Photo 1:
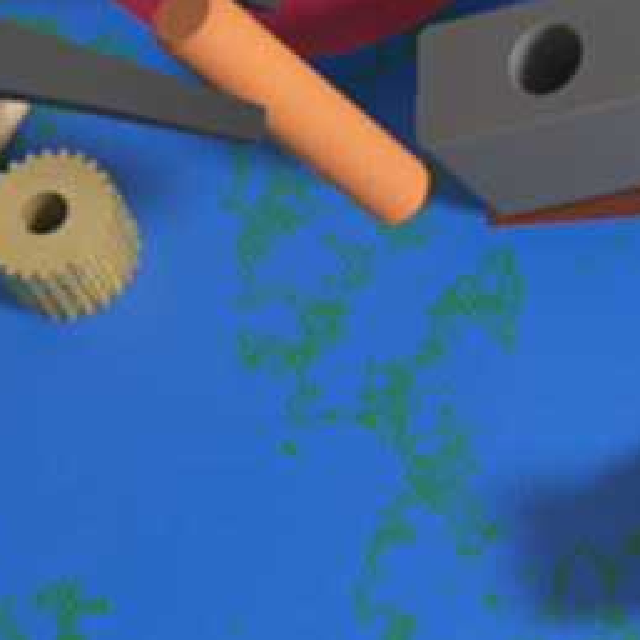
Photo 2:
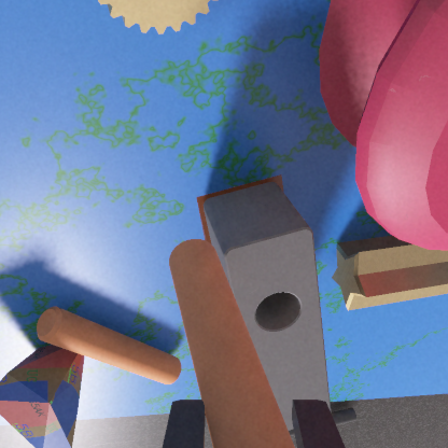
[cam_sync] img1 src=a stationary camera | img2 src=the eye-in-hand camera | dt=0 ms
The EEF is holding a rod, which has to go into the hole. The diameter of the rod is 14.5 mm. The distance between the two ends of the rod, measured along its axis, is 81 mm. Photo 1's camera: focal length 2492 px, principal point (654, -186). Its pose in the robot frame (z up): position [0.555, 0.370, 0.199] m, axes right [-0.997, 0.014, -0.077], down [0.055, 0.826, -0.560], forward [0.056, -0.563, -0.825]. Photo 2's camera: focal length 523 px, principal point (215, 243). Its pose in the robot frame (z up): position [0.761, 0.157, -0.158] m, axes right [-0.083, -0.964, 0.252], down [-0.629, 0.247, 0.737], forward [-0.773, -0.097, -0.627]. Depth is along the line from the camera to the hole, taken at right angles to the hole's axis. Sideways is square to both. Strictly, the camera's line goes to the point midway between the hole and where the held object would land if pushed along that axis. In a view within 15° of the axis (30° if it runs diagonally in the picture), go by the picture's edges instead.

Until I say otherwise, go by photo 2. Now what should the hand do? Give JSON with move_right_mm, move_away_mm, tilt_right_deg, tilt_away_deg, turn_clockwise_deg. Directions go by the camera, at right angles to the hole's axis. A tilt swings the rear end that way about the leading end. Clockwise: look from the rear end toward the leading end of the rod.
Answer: {"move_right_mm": 18.3, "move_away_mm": 35.4, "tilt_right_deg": 0, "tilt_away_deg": 0, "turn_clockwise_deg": 0}
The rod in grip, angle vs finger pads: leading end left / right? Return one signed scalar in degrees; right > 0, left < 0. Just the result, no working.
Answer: -12
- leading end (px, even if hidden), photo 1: (398, 192)
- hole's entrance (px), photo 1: (545, 58)
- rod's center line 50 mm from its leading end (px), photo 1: (272, 87)
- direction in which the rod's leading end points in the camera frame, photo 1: [0.39, 0.51, 0.77]
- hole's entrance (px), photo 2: (278, 312)
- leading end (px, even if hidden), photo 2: (192, 257)
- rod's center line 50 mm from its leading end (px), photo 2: (230, 377)
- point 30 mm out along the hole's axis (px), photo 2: (310, 375)
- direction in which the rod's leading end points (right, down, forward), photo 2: [-0.20, -0.50, 0.84]
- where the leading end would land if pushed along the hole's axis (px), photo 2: (191, 253)
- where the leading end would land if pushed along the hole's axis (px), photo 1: (404, 197)
